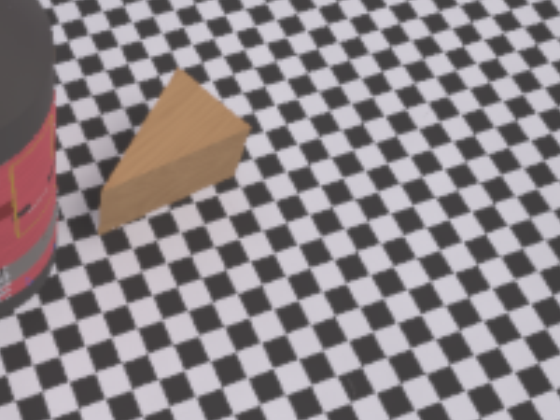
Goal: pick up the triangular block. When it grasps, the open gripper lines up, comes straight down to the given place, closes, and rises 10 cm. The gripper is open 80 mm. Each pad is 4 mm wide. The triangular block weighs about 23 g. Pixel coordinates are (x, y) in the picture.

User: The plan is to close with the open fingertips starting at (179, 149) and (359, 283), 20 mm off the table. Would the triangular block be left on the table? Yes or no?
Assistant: Yes
